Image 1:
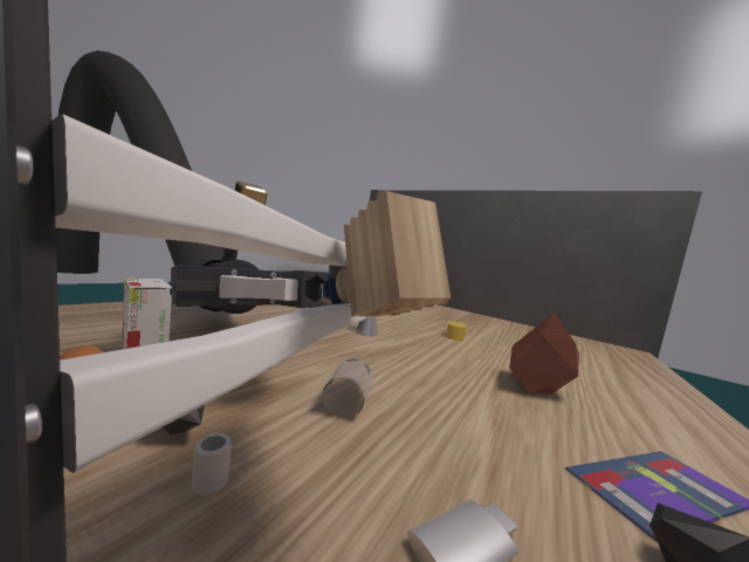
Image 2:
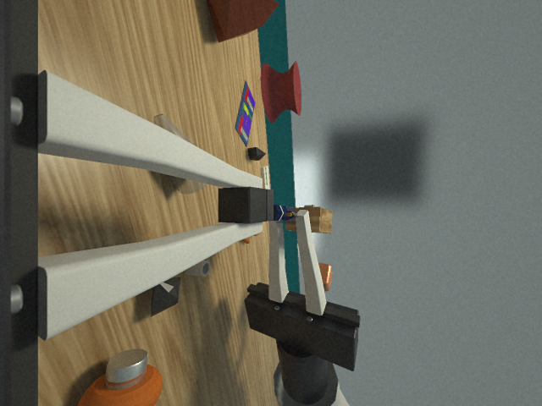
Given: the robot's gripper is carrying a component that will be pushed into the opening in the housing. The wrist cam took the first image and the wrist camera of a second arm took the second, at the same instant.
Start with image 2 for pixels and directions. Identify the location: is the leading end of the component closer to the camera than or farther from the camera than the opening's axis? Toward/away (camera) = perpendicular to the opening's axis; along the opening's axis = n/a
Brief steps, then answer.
Image 2: tip at (271, 212), opening at (258, 205)
Image 1: tip at (328, 293), opening at (316, 289)
Let g be the gap along the axis, d the offset away from image 2's camera, and s the offset downward in image 2
s ≈ 5.3 mm
In image 2 it looks 9.6 mm out along the axis: 0.5 g - 0.86 d + 0.03 s = 9.6
In image 1 it looks 1.7 mm across the axis (down is positive): 1.0 d - 0.02 s = 1.7
Solving: g = 22.0 mm, d = 1.8 mm
So: Farther
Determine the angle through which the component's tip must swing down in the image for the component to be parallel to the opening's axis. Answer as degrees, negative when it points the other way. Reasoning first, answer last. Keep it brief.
Tip at (271, 212)
50 mm back along its center line: (304, 219)
If it were straight, that would be at (294, 210)
The difference has a component of 9.1 px down in the image
At about 1.03 px/mm, that's 9.1 / 1.03 = 8.8 mm
Its tail end leans asin(8.8 / 50) = 10° that way, so its tip points up in the image
So: +10
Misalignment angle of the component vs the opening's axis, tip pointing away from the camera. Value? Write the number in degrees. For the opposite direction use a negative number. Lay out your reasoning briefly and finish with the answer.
Tip at (271, 212)
50 mm back along its center line: (304, 219)
If it were straight, that would be at (294, 210)
The difference has a component of 11.1 px closer to the camera
At about 0.98 px/mm, that's 11.1 / 0.98 = 11.3 mm
Its tail end leans asin(11.3 / 50) = 13° that way, so its tip points farther from the camera
So: +13
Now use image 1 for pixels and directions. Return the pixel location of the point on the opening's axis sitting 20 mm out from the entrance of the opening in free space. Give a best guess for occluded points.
(335, 290)
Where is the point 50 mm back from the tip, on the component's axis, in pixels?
(379, 266)
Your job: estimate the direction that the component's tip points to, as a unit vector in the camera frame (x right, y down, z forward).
[-0.51, 0.23, 0.83]
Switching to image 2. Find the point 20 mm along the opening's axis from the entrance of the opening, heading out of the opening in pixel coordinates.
(272, 205)
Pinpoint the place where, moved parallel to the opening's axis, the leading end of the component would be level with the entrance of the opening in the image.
(256, 213)
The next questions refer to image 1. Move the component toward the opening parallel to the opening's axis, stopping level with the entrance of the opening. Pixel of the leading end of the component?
(308, 292)
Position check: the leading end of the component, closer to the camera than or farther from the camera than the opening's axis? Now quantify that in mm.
Closer, 5.4 mm
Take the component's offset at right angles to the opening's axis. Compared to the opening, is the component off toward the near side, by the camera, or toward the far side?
Toward the near side, 5.4 mm.
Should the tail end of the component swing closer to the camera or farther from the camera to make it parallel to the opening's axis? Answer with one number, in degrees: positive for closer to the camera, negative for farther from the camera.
-10
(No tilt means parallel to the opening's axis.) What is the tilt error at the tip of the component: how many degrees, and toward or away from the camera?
10° away from the camera
